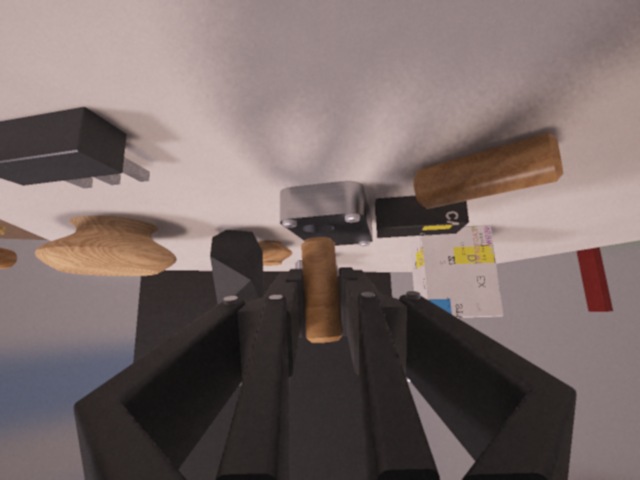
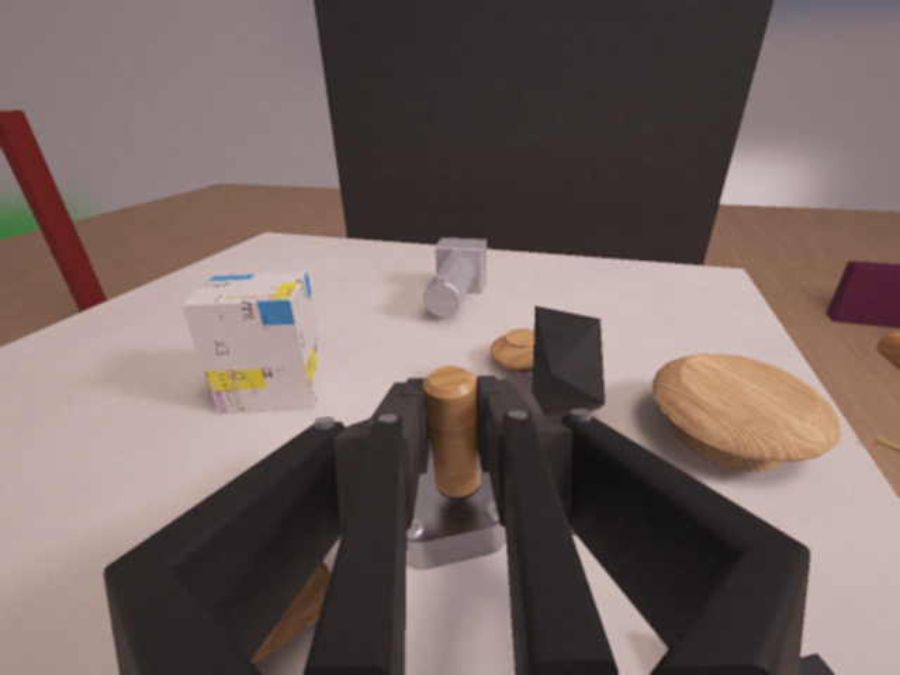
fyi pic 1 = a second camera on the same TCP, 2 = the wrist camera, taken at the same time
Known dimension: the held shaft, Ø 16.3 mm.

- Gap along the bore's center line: 7.5 mm
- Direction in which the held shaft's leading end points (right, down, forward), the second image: [0.07, 0.86, 0.51]
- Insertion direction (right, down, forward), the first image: [-0.03, -0.98, 0.21]
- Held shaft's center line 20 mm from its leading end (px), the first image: [320, 281]
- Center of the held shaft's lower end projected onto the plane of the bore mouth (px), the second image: [458, 496]
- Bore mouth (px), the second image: [457, 482]
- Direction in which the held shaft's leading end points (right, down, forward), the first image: [-0.07, -0.97, 0.22]
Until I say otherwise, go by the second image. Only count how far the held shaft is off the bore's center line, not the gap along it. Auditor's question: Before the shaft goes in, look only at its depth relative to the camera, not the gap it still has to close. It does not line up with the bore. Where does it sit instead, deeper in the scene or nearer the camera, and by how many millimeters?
Nearer the camera, 7.0 mm
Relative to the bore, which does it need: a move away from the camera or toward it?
away
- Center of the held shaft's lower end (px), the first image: [317, 240]
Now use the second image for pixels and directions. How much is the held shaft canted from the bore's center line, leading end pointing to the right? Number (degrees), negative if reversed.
+3
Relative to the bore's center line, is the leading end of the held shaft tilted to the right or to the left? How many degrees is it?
Right, 3°
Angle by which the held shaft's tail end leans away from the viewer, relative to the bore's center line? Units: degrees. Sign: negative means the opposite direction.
-1
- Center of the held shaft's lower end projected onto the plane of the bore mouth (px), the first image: [317, 225]
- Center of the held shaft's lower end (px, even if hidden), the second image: [458, 482]
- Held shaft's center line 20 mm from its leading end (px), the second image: [454, 440]
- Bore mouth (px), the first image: [317, 228]
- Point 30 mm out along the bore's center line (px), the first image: [319, 288]
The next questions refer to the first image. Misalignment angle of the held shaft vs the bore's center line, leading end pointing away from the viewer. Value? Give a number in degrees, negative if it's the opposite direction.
+1
